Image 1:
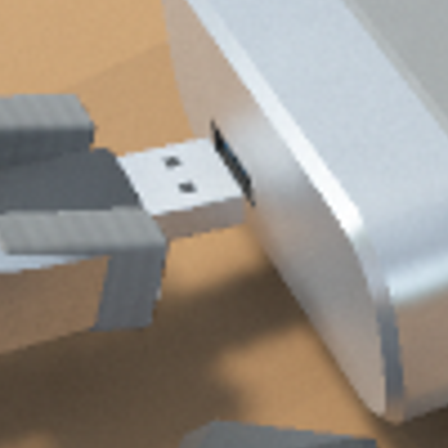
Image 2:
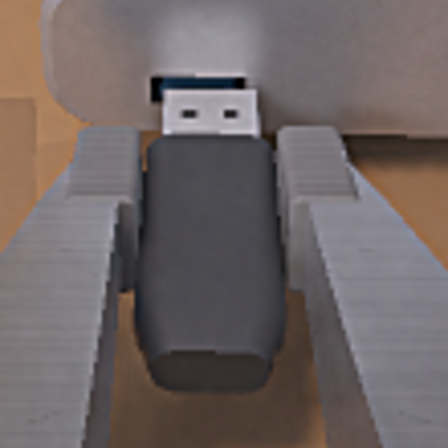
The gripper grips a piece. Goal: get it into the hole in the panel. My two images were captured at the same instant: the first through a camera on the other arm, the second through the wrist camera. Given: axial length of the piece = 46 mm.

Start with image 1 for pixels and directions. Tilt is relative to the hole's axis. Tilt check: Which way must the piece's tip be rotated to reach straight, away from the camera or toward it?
The tip must be rotated 4° toward the camera.
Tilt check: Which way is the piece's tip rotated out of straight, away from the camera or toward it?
The tip is rotated 4° away from the camera.
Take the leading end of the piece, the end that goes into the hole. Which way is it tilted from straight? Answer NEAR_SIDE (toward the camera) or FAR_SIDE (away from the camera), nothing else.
FAR_SIDE
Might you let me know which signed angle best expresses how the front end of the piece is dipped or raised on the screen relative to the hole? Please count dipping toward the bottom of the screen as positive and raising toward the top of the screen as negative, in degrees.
+6°
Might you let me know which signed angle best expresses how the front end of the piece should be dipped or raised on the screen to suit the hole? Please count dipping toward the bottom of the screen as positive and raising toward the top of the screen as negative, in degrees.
-6°
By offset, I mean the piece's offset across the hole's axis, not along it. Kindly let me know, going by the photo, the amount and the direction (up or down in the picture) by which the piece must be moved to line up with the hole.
Up, 2 mm
